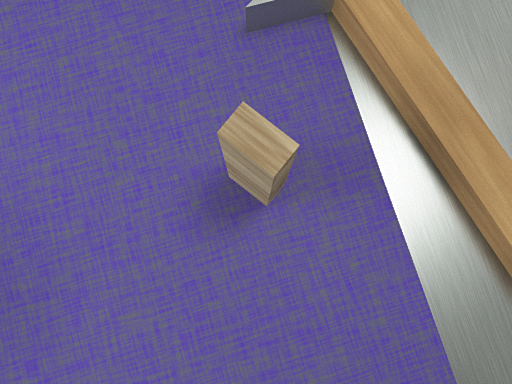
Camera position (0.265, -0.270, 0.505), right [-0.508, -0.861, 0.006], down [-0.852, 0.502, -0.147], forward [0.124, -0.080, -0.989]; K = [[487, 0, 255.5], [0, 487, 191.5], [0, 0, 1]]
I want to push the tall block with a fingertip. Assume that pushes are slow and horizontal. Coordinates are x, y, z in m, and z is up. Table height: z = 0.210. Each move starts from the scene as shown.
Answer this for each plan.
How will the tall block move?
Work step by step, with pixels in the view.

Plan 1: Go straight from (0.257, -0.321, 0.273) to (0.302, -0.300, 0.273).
Center of mass: (257, 164)
Path: (354, 223) to (267, 165)
The push is 0.063 m up, and the edge of the base is 0.015 m past the center of mass.
Tipping takes table friction over about 0.2, and most tables have more.
Answer: It starts to tip over.

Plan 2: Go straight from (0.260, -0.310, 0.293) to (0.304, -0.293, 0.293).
Center of mass: (257, 164)
Path: (337, 225) to (253, 160)
The push is 0.083 m up, and the edge of the base is 0.015 m past the center of mass.
Tipping takes table friction over about 0.2, and most tables have more.
Answer: It starts to tip over.
